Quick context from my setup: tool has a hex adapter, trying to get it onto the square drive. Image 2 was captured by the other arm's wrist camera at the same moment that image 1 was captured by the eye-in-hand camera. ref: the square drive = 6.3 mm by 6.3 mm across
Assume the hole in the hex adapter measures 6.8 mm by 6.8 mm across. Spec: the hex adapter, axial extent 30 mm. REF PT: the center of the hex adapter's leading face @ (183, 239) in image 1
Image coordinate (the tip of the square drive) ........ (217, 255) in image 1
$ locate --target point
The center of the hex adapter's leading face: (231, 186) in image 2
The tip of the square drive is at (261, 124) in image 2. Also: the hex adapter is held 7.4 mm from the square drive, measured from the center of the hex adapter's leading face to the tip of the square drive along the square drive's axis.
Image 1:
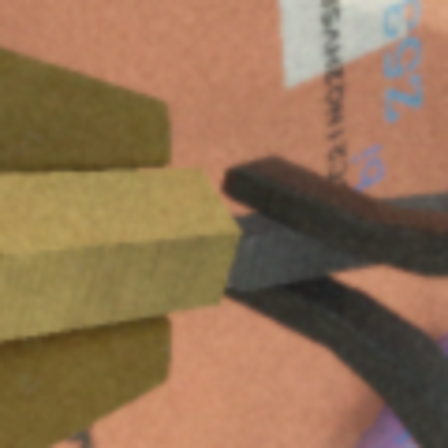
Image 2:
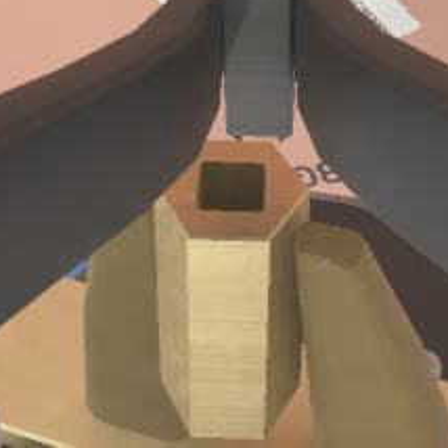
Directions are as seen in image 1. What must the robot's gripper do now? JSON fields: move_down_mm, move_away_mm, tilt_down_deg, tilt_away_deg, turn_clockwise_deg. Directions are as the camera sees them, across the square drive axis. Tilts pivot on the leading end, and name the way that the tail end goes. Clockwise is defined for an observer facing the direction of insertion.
{"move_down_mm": 2.2, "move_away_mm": 2.4, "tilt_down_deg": 1, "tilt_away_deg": 2, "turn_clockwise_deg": -2}
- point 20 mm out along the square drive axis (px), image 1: (78, 275)
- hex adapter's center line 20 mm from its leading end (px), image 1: (35, 253)
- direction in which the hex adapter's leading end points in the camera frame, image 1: [0.73, 0.05, 0.69]
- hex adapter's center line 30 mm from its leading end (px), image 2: (230, 380)
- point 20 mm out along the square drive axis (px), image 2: (264, 264)
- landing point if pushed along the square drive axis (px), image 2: (229, 131)
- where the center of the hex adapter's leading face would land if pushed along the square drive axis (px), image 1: (230, 232)

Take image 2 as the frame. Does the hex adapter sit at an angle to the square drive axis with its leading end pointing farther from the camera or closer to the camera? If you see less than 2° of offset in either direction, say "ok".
ok
